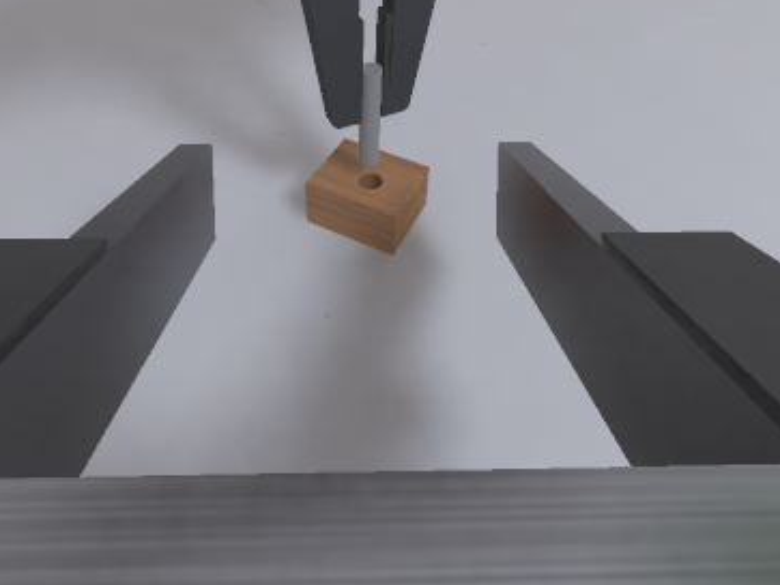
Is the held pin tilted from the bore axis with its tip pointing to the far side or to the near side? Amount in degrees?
0°
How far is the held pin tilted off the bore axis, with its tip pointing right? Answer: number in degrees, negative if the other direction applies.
0
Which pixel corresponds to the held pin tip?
(368, 158)
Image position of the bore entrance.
(370, 180)
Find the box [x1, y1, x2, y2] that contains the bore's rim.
[358, 172, 382, 188]
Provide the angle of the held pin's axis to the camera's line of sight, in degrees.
49°
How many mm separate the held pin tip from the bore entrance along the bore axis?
7.2 mm
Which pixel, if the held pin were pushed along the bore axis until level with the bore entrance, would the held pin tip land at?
(367, 179)
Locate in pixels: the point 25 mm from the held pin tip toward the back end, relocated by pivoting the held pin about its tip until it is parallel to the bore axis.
(370, 80)
